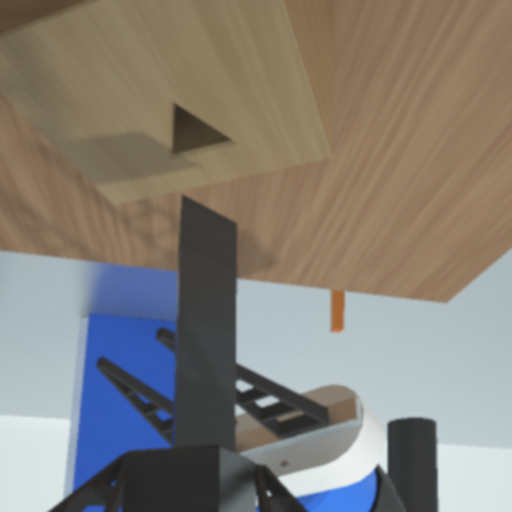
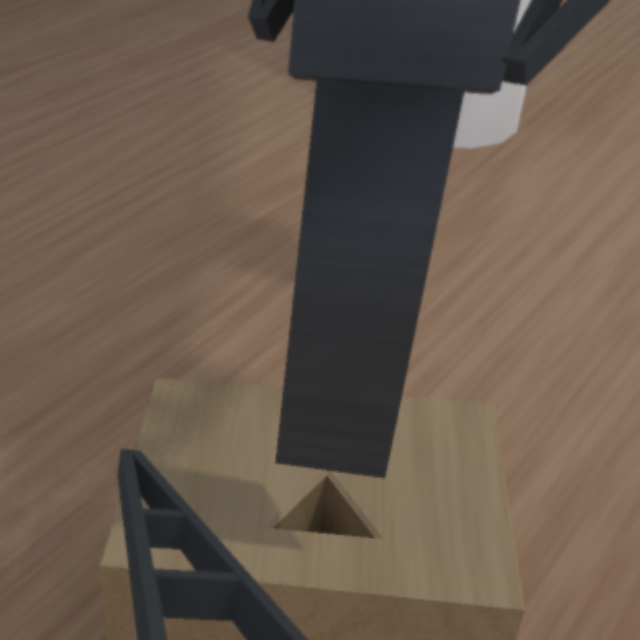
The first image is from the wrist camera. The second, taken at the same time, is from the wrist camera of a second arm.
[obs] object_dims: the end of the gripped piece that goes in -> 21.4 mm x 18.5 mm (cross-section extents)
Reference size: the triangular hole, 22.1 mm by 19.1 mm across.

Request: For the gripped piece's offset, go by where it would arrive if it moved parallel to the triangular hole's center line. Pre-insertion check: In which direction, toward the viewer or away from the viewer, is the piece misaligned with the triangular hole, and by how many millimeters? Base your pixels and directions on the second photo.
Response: Toward the viewer, 8 mm
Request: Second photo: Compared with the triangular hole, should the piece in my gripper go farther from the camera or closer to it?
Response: It should go farther from the camera.
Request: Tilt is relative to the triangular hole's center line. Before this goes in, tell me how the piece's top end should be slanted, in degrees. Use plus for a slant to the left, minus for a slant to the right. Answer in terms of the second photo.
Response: +2°
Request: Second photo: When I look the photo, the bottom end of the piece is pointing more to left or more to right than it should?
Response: left
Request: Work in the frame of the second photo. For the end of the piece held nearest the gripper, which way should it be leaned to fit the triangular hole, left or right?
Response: left
